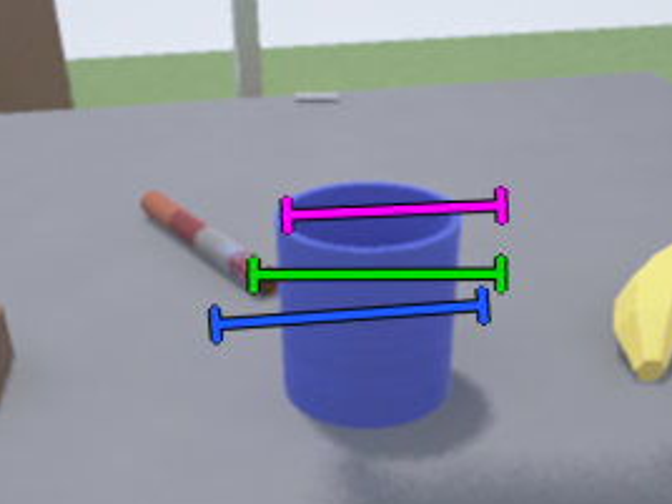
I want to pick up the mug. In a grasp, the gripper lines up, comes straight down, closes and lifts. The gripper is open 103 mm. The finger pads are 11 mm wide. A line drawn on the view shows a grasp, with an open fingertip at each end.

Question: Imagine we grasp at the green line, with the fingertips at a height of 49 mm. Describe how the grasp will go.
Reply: It's held firmly, and lifts cleanly.
